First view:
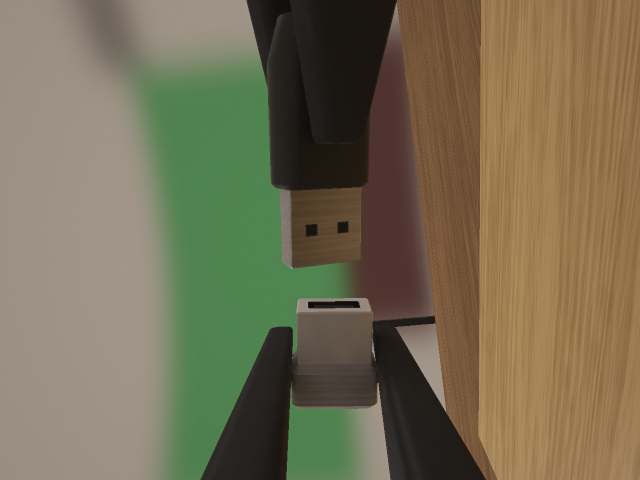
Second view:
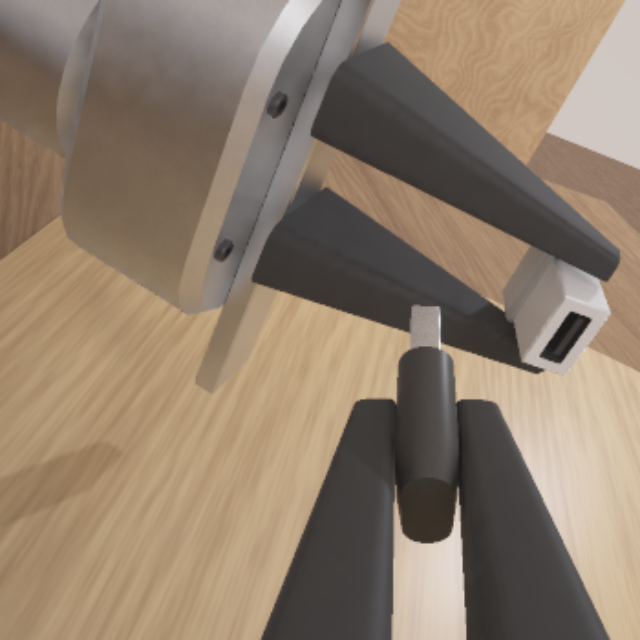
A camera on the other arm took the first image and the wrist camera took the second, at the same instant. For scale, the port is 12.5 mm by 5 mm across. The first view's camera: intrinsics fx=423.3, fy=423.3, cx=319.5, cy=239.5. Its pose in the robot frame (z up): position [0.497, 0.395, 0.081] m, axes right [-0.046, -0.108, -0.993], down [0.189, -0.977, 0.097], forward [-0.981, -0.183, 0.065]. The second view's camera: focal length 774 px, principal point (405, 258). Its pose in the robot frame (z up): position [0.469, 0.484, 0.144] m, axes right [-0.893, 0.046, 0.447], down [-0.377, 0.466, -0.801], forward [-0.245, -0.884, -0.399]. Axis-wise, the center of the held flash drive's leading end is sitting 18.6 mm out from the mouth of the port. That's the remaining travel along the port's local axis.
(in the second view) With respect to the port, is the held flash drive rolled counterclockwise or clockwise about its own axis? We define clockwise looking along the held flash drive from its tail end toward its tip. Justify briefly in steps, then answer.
Across its tip, its midline runs from (411, 334) to (438, 334)
Matched to the port, that would run from (412, 330) to (437, 339)
So it's rolled about 24° counterclockwise
Answer: Counterclockwise
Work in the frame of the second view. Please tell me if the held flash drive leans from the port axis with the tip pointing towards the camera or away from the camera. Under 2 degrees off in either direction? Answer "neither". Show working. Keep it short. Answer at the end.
If it were straight, the held flash drive would be seen about 39° from end-on
It's seen about 38° from end-on
Its tail end leans 39 - 38 = 1° towards the camera, so its tip points away from the camera
Answer: neither
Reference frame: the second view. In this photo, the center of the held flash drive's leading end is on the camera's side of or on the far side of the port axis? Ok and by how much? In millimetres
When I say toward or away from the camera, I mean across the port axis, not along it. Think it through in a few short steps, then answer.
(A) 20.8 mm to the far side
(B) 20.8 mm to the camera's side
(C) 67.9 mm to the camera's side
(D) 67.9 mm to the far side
The second view: tip at (425, 334), port at (565, 338)
The first view: tip at (321, 261), port at (333, 304)
Let g be the gap along the axis, d the offset away from the second view's camera, and s the offset to the right in the second view
s ≈ -24.2 mm
In the second view it looks -5.9 mm out along the axis: 0.65 g + 0.76 d + 0.09 s = -5.9
In the first view it looks 6.8 mm out along the axis: 0.94 g + 0.2 d + 0.27 s = 6.8
Solving: g = 18.6 mm, d = -20.8 mm
Answer: B
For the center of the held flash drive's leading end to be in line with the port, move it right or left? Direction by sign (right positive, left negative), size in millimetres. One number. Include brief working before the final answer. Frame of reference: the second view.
Tip at (425, 334), port at (565, 338)
Gap along the axis ≈ 18.6 mm
Pushed straight in, it lands at (423, 271)
Its miss has a component of 129.5 px left
Scale that way ≈ 5.34 px/mm
Offset = 129.5 / 5.34 = 24.3 mm
Answer: 24.3
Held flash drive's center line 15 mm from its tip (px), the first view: (320, 166)
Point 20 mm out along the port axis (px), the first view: (334, 222)
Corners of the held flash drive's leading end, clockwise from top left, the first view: (281, 262), (348, 254), (361, 260), (291, 269)
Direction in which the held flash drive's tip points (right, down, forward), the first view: [0.01, 0.98, 0.20]
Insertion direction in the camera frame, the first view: [0.00, 0.98, 0.19]
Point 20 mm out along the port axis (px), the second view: (585, 411)
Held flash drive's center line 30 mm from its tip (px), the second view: (426, 477)
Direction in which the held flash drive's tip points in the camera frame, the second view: [0.01, -0.54, 0.84]
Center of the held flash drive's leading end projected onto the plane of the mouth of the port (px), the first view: (322, 368)
